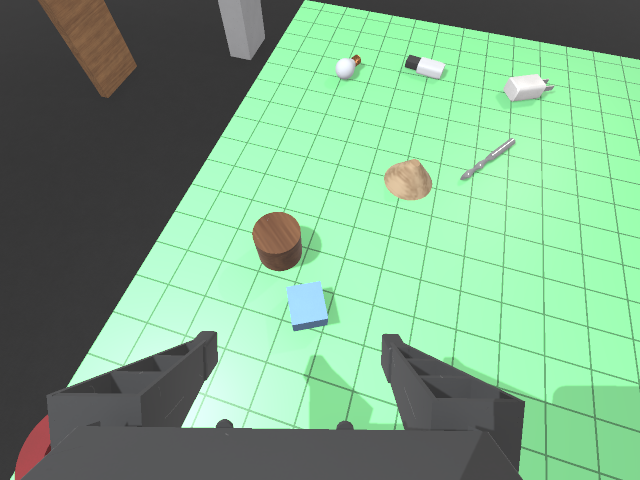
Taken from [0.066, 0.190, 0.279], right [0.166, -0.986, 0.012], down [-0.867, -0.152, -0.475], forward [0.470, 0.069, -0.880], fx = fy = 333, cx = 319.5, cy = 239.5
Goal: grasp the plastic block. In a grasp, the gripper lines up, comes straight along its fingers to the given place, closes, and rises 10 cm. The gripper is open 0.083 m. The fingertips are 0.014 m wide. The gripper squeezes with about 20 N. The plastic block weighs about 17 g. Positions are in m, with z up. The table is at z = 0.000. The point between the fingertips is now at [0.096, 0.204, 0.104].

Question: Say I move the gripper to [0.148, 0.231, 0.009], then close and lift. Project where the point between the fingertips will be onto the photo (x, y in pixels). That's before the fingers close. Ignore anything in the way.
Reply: [284, 301]

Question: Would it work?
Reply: Yes.
